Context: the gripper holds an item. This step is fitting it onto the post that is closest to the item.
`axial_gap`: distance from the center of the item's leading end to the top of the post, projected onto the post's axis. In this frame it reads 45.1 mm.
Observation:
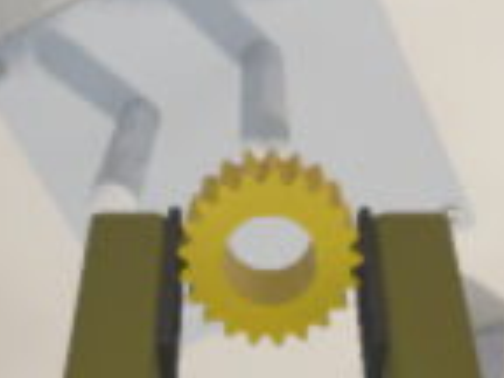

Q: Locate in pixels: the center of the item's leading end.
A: (268, 229)

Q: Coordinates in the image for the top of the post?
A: (264, 136)

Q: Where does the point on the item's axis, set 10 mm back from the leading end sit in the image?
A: (269, 251)

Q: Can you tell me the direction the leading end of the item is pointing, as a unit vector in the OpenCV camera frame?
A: [0.01, -0.26, 0.97]

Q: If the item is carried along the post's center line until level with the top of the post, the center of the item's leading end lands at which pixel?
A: (264, 123)

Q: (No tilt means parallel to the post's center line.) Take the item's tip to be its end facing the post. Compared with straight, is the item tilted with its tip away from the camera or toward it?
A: It's tilted with its tip away from the camera.

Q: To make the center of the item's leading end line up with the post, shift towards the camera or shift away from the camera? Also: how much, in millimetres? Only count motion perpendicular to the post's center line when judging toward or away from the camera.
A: 2.6 mm away

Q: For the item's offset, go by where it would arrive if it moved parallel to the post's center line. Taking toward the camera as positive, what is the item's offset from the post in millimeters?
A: 2.6 mm

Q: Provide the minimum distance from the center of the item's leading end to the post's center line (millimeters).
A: 2.6
